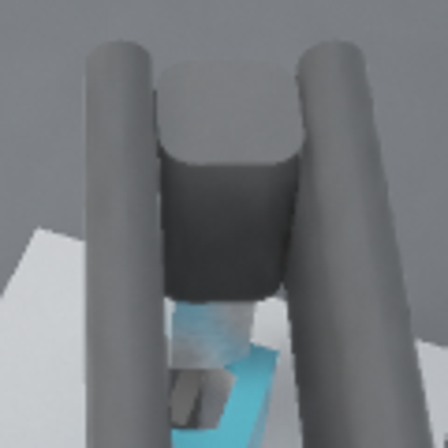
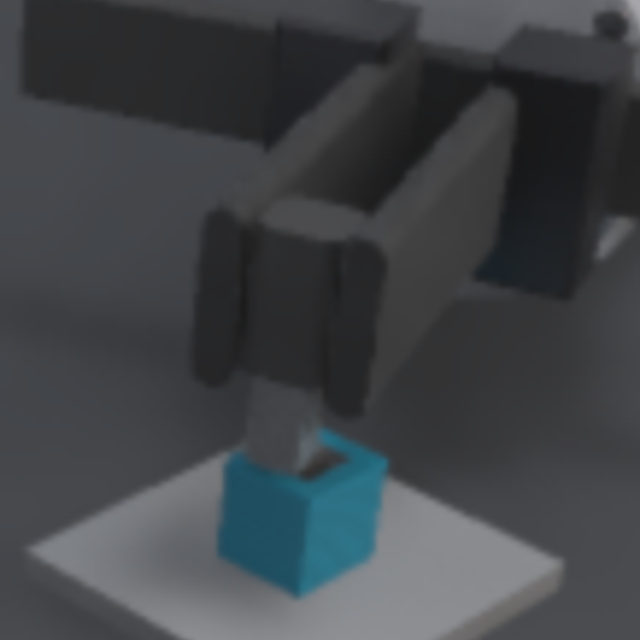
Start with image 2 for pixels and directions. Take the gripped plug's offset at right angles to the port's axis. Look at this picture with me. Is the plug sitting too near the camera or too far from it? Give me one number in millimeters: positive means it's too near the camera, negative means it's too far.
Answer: +4.0 mm
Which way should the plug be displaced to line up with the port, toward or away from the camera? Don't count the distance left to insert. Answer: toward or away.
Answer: away
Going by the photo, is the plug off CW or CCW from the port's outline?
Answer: It's off 21° CCW.
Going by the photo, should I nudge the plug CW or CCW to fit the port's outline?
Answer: Nudge it 21° CW.
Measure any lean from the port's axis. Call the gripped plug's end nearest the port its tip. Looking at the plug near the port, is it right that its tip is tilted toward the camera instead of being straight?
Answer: Yes
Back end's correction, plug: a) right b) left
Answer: b
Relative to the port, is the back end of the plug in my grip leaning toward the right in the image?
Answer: Yes
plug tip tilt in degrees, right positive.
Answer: -2
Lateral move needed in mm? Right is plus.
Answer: 3.4 mm
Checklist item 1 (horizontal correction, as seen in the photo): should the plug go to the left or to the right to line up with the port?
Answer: Right
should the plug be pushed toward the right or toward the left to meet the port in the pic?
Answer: toward the right
